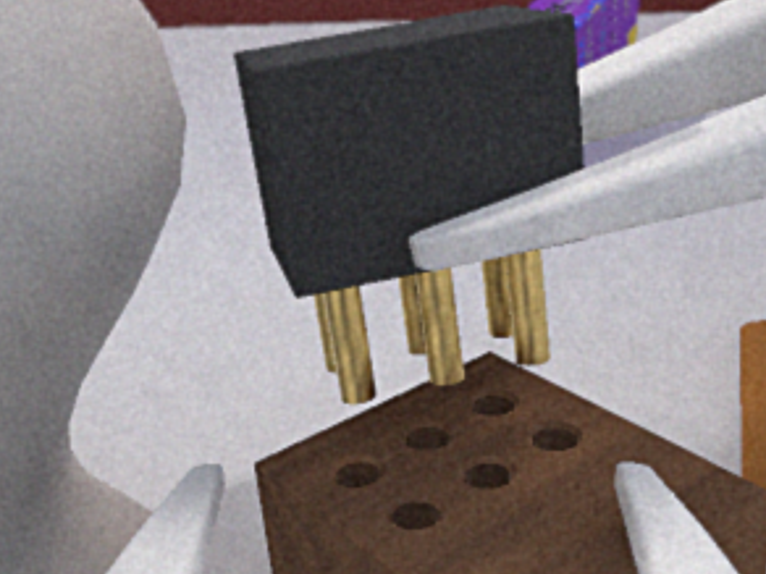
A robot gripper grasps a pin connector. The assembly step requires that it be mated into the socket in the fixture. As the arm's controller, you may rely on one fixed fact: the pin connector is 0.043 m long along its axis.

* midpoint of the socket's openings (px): (457, 452)
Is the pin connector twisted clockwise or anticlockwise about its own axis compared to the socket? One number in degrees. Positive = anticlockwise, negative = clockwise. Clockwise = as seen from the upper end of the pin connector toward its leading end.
-25
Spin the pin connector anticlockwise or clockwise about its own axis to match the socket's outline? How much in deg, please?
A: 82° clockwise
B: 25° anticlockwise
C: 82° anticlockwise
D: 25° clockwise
B
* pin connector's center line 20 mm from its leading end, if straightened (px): (427, 227)
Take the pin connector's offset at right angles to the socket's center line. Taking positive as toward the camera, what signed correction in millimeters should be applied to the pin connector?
+11.8 mm
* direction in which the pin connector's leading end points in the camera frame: [0.14, 0.90, 0.41]
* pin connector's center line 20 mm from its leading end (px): (416, 221)
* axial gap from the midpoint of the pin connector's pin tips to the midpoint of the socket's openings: 7.0 mm
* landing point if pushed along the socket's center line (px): (437, 406)
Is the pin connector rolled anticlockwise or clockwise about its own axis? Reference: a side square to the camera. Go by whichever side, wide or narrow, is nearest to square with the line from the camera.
anticlockwise
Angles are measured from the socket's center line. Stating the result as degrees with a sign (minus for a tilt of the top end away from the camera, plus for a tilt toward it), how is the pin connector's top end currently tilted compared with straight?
-8°
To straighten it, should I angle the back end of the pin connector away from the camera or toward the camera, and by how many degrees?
Toward the camera, 8 degrees
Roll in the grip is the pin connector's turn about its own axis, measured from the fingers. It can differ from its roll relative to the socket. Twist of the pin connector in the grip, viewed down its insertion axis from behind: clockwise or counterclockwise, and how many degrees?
Clockwise 6°
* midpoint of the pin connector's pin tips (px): (435, 363)
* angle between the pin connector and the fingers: 84°
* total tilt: 9°
